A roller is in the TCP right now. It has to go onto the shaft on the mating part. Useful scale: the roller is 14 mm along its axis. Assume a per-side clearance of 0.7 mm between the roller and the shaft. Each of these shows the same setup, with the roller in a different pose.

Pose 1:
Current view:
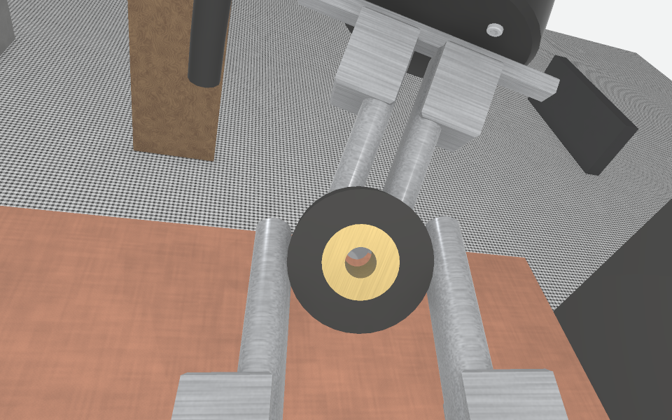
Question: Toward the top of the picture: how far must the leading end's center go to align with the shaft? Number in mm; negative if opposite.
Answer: +1.3

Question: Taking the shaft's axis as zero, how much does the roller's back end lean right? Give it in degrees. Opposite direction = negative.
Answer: +1

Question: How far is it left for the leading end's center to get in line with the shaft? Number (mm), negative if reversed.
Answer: 0.0

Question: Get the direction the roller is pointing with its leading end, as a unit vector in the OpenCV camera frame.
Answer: [-0.02, -0.11, 0.99]

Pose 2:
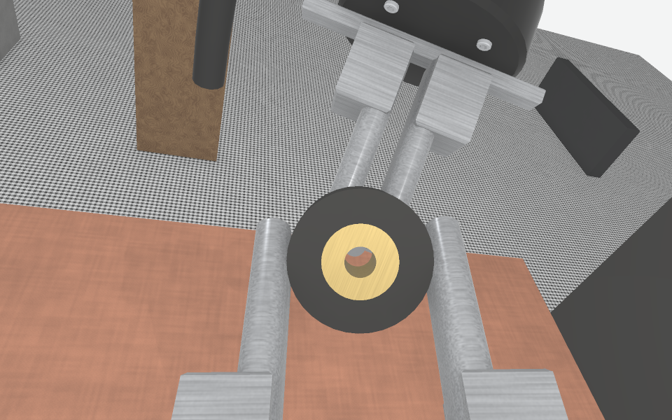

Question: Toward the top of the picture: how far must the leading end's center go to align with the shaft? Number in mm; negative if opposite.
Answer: -0.3

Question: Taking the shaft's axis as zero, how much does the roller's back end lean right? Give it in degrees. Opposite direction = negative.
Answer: 0

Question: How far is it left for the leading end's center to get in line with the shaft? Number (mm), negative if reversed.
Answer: +0.3

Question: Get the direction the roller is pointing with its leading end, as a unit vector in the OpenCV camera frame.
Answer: [0.00, -0.10, 0.99]

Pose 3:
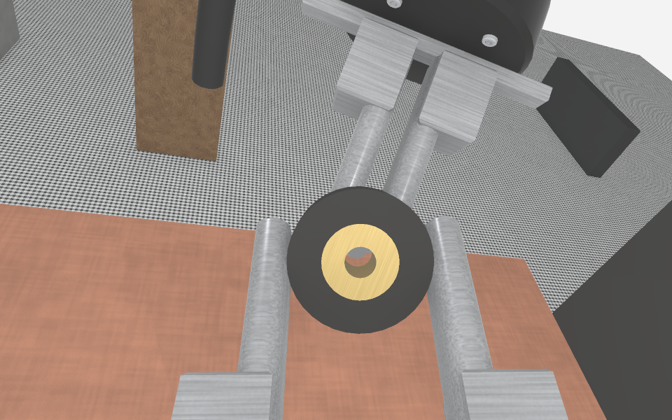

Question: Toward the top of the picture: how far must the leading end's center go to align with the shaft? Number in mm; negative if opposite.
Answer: 0.0

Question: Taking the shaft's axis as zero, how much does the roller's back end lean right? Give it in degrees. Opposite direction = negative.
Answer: 0

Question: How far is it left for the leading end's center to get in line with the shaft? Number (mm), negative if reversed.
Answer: 0.0

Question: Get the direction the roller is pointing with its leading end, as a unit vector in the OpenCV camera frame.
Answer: [0.00, -0.11, 0.99]

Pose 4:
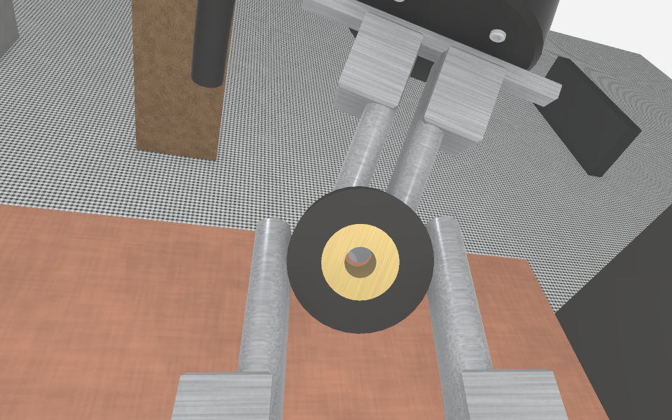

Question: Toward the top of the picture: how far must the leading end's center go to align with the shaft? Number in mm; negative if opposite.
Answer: 0.0

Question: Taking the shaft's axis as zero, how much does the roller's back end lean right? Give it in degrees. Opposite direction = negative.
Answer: 0

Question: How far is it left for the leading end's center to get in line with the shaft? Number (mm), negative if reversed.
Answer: -0.6

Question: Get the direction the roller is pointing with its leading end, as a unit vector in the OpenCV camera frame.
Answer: [0.00, -0.11, 0.99]

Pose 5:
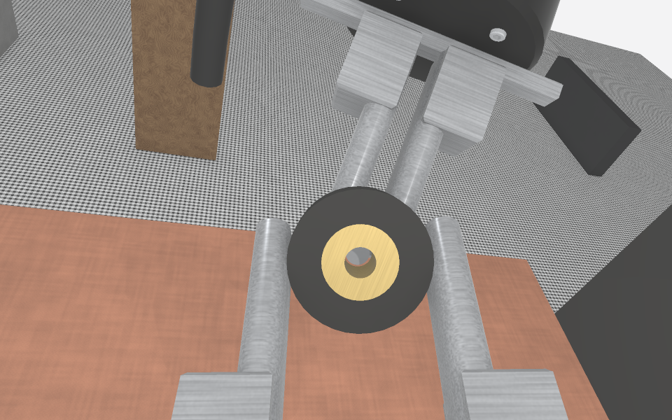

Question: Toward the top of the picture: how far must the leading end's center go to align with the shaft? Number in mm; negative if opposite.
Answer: -0.2

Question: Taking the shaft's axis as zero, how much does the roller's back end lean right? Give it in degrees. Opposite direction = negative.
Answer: 0

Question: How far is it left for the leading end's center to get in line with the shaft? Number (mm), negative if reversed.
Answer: 0.0

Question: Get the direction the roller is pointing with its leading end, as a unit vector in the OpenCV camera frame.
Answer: [0.00, -0.11, 0.99]

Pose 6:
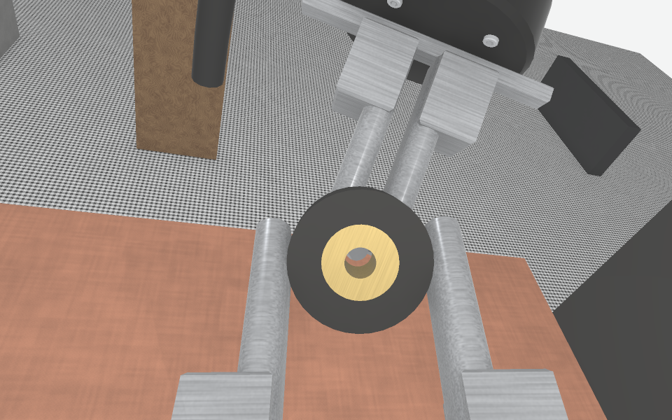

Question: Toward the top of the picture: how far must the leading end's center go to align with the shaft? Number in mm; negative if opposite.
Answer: -0.4

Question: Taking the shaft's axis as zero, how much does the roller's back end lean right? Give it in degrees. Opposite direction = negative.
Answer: 0

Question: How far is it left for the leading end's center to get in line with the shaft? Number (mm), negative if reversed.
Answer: 0.0

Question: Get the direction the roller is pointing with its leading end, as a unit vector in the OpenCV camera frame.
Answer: [0.00, -0.12, 0.99]

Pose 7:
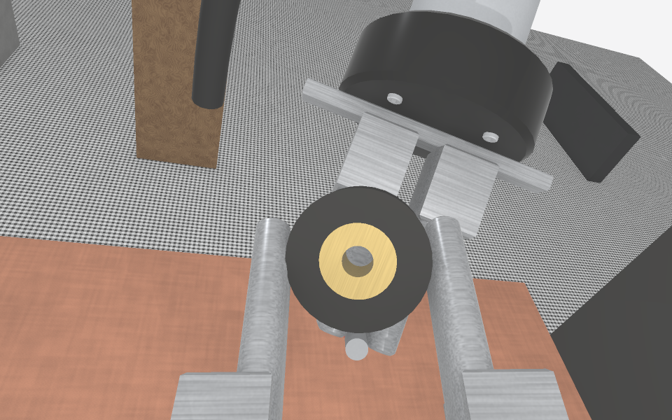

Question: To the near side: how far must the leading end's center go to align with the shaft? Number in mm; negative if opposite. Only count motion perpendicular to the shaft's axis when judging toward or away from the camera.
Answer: -31.2

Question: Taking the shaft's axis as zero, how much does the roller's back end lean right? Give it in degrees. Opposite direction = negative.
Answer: -6

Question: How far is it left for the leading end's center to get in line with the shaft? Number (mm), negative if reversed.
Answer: +6.1

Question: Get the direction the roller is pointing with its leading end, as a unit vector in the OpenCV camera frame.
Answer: [0.11, -0.09, 0.99]

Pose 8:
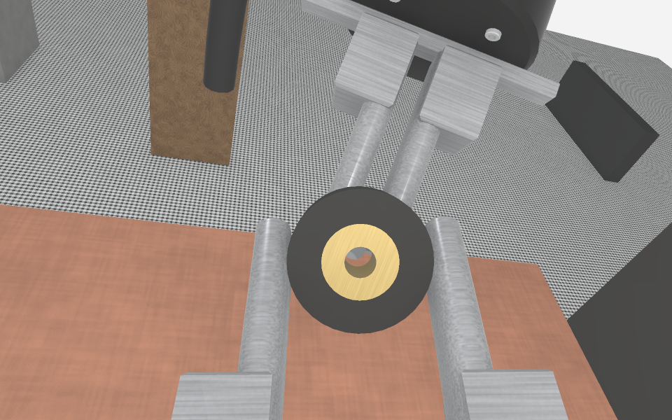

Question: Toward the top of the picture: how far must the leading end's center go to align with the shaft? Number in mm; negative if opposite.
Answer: +0.8

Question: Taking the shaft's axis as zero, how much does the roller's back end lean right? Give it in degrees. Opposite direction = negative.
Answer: +2

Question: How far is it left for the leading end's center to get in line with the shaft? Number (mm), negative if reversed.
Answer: +1.0

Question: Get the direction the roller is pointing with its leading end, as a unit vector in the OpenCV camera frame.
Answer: [0.00, -0.11, 0.99]
